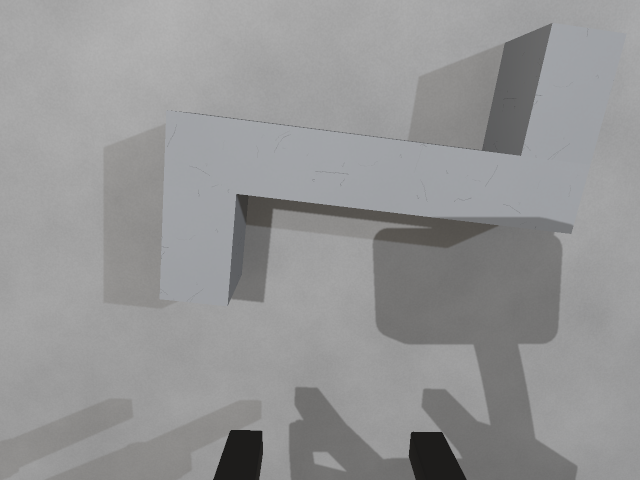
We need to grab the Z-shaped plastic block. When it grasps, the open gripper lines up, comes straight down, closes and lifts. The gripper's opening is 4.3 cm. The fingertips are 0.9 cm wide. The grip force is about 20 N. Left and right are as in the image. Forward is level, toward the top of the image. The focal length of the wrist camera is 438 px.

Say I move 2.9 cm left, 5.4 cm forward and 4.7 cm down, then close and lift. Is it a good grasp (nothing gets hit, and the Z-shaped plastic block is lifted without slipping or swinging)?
No.
